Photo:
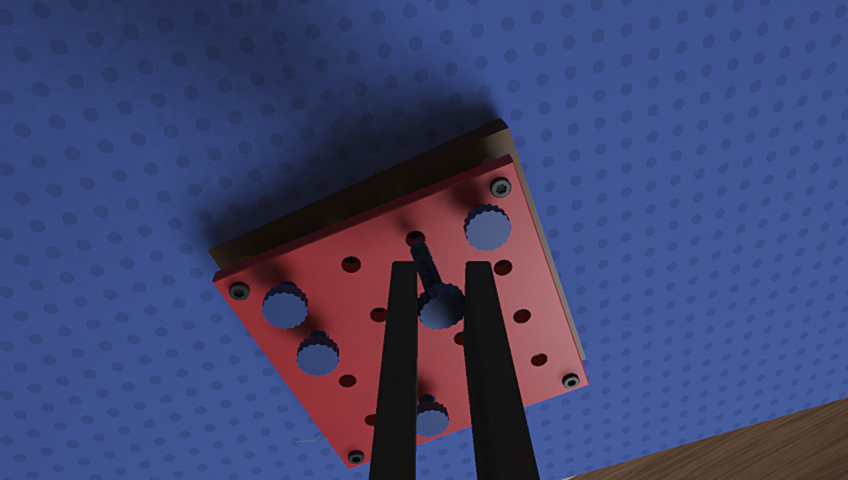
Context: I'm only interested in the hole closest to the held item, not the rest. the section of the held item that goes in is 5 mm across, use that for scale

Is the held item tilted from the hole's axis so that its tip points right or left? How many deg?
8° left
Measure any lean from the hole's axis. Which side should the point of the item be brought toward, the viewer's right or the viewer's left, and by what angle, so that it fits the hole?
The viewer's right, 8°
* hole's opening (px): (415, 239)
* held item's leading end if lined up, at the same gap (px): (417, 247)
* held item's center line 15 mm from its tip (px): (433, 286)
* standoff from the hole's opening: 0.004 m
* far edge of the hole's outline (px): (417, 247)
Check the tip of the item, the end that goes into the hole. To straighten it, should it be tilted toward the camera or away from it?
Away from it
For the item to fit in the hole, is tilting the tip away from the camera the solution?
Yes
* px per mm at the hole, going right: 3.7
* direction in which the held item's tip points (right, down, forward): [-0.25, -0.61, 0.75]
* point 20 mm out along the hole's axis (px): (422, 280)
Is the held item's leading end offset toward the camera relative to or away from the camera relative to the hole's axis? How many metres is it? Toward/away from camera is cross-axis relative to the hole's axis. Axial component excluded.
0.000 m
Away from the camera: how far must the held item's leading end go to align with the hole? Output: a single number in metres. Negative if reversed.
0.000
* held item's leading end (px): (418, 248)
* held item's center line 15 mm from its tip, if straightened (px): (424, 279)
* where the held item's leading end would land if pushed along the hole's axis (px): (417, 240)
